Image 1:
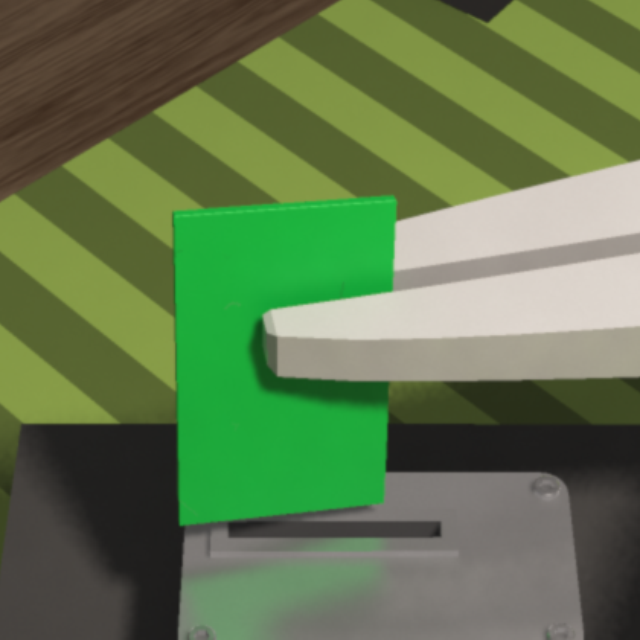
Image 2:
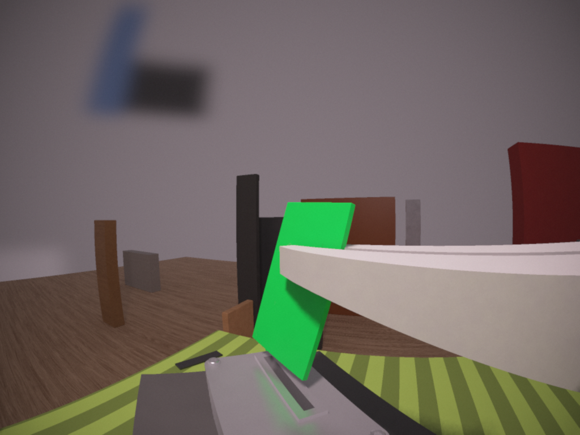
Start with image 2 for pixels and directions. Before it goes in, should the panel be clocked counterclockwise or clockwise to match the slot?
clockwise
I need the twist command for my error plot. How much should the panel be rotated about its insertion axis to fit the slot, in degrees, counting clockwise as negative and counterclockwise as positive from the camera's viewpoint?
-11°
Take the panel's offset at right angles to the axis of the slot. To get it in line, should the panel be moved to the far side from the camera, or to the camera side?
To the camera side, 12 mm.
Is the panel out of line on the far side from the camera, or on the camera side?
On the far side from the camera, 12 mm.
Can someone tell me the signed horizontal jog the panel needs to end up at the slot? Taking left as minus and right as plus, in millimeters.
+4 mm
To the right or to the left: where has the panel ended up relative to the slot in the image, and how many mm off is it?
To the left, 4 mm
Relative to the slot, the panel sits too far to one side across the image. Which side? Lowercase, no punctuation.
left
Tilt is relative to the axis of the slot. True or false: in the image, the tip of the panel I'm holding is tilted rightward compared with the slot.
False
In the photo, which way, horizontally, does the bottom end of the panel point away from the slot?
Left
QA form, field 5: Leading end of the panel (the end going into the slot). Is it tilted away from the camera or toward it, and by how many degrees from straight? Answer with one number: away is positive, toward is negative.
-5°
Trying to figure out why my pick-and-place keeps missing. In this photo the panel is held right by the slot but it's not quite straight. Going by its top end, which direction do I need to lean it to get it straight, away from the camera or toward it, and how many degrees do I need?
Toward the camera, 5°
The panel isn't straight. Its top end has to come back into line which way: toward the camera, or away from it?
toward
